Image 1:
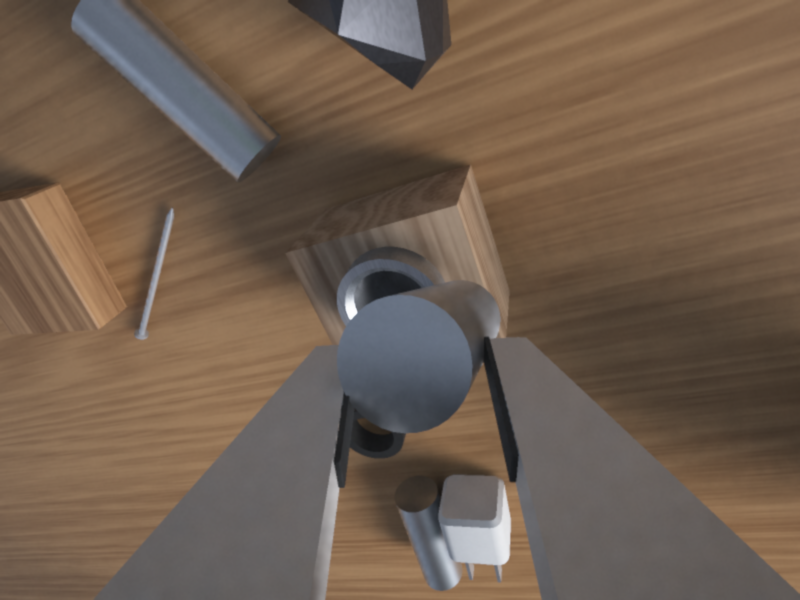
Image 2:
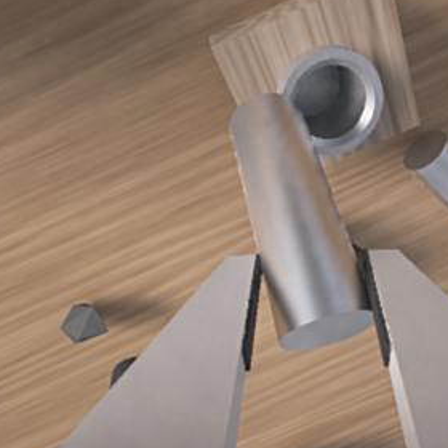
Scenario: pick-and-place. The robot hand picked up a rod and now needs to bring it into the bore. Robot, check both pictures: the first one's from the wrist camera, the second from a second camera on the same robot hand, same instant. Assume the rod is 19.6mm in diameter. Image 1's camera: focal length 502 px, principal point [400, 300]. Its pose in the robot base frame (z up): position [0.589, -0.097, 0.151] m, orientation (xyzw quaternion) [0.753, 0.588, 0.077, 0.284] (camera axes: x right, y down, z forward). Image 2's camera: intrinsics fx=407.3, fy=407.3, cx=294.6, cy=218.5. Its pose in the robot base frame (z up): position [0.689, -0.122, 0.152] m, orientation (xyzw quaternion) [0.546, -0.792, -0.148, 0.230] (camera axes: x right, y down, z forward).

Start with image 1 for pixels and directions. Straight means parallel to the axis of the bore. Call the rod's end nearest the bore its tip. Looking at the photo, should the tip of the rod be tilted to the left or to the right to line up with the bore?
To the left.

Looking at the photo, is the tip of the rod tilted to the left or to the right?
To the right.

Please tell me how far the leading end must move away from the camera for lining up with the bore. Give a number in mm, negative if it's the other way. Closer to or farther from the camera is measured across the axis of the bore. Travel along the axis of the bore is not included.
7.1

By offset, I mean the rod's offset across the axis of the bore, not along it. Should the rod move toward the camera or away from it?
away

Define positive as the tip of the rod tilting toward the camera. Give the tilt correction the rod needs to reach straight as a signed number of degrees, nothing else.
25

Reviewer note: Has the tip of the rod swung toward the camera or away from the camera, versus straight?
The tip has swung 25° away from the camera.

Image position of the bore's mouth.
[389, 308]

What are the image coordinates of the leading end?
[460, 319]

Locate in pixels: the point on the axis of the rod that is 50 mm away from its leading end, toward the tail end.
[414, 354]

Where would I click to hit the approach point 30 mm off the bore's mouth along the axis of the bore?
[357, 381]

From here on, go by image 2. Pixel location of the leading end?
[266, 123]

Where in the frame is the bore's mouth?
[332, 105]

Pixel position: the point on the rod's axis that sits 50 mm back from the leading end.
[318, 295]

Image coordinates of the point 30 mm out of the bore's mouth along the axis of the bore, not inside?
[371, 139]

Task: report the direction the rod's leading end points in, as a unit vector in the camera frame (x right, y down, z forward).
[-0.24, -0.82, 0.52]

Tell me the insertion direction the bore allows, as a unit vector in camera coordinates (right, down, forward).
[-0.20, -0.49, 0.85]

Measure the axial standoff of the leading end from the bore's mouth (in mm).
4.6 mm

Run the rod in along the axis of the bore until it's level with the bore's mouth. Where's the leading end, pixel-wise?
[264, 118]

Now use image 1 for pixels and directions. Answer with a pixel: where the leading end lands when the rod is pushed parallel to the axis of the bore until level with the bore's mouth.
[462, 309]

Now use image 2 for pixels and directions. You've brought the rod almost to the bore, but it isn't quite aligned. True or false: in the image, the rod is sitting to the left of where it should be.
True

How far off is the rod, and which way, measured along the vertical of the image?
2.6 mm toward the bottom

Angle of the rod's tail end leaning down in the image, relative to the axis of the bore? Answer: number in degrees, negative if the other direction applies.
27
